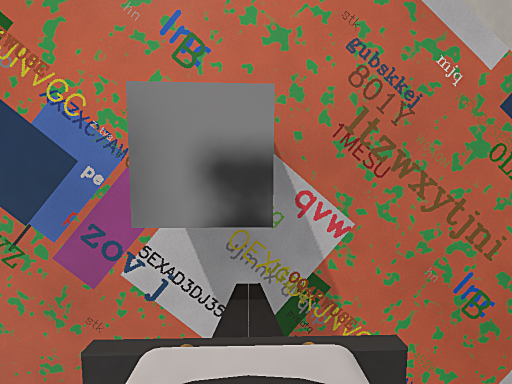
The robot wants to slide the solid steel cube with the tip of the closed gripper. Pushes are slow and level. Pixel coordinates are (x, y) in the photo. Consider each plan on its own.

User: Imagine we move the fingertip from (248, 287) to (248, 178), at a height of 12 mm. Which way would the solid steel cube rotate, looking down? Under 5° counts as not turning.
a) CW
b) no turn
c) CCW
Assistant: c

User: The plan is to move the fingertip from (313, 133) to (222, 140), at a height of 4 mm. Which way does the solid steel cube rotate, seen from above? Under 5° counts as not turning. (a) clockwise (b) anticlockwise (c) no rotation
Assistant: b

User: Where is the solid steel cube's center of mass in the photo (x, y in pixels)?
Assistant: (213, 160)
